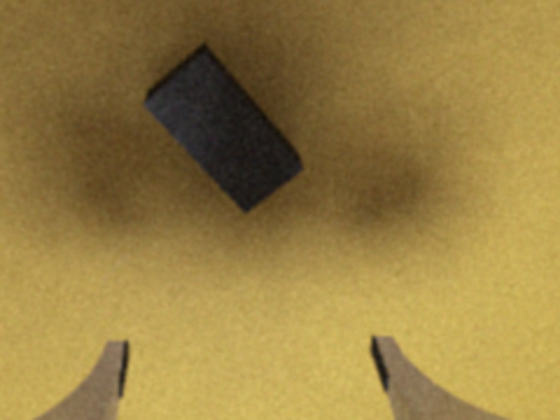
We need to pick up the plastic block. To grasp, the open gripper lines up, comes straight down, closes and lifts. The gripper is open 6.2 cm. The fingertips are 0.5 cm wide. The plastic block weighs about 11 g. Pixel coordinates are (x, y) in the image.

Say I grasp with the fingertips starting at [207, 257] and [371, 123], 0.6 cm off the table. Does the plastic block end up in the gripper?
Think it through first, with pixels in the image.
Way in: clear.
Between the pads: nothing. They close 0.3 cm to the side of it.
Answer: No
